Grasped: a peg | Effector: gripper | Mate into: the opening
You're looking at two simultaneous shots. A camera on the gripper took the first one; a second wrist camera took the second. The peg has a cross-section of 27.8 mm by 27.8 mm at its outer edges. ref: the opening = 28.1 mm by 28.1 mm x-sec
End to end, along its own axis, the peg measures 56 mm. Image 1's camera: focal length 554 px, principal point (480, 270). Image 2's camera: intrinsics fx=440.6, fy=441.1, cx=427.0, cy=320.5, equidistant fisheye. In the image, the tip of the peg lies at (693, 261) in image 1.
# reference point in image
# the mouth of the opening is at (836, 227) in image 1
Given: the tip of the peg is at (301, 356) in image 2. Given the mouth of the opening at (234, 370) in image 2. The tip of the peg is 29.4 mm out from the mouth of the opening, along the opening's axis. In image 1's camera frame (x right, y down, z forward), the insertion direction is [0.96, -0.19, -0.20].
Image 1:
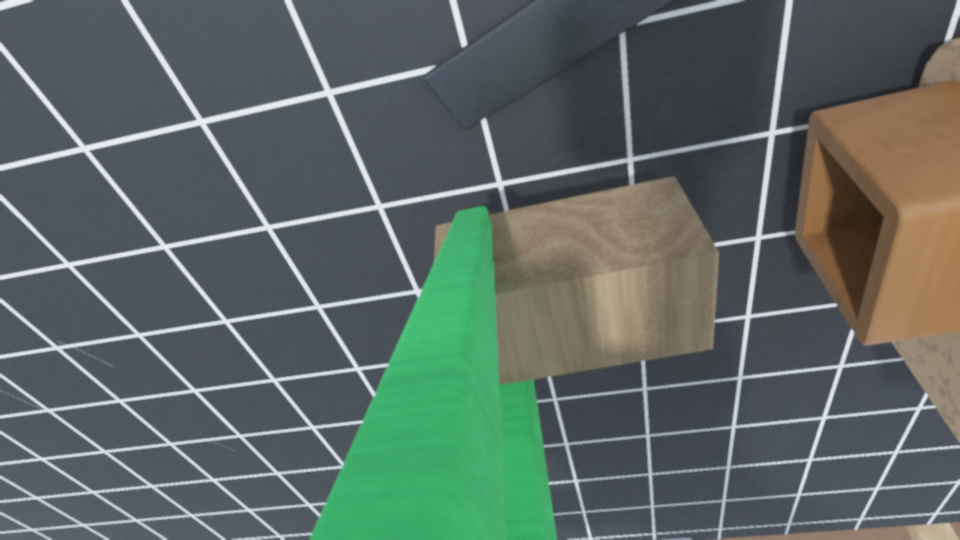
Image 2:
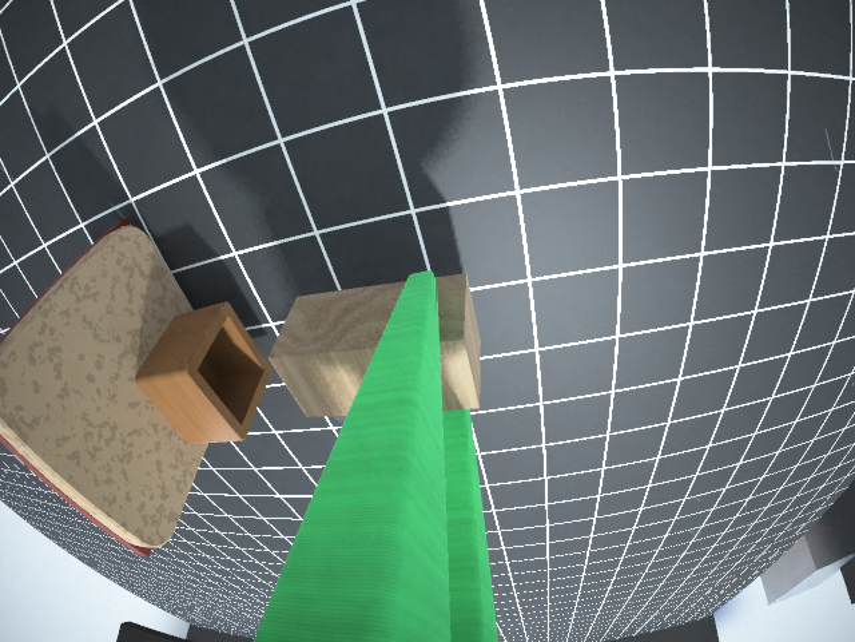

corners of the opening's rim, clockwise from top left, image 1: (816, 136), (884, 217), (857, 320), (802, 235)
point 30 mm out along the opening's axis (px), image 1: (689, 255)
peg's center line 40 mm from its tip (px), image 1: (516, 294)
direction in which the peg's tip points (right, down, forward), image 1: [0.97, -0.19, -0.12]
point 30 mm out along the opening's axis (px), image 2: (305, 357)
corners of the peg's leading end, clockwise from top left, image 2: (297, 296), (327, 355), (306, 417), (267, 358)
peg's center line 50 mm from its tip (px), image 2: (453, 342)
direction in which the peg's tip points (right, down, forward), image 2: [-0.97, 0.11, 0.22]
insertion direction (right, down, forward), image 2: [-0.96, 0.19, 0.20]
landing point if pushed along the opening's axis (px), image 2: (231, 369)
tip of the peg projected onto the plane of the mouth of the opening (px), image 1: (837, 234)

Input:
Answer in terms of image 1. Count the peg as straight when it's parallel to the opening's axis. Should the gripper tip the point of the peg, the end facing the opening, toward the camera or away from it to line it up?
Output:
Toward the camera

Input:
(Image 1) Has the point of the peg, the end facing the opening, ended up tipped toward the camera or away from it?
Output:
Away from it

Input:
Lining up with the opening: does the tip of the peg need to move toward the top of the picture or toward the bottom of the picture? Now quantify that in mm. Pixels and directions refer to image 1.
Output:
up, 1.5 mm

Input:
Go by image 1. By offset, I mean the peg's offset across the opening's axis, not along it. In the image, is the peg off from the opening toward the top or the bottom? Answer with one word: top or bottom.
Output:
bottom

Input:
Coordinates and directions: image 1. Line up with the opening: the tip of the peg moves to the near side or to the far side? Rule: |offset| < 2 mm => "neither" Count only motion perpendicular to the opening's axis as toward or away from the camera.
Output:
neither

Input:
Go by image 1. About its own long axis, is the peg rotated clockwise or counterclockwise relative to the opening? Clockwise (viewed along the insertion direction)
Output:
counterclockwise

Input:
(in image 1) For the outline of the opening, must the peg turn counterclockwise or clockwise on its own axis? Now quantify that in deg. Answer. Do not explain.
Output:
clockwise, 2°
